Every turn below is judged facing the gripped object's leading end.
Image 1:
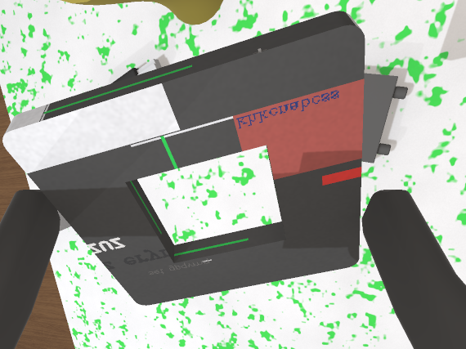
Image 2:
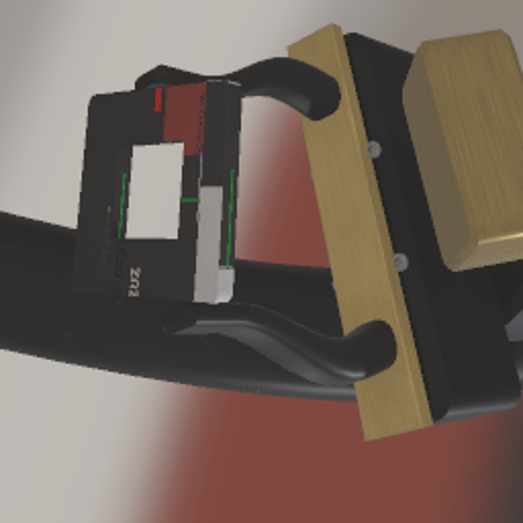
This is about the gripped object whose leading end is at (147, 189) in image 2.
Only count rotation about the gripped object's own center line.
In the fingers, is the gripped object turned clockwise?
Yes
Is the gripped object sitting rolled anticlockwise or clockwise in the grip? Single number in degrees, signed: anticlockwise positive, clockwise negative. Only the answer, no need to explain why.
-17
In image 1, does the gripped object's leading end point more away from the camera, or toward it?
Away
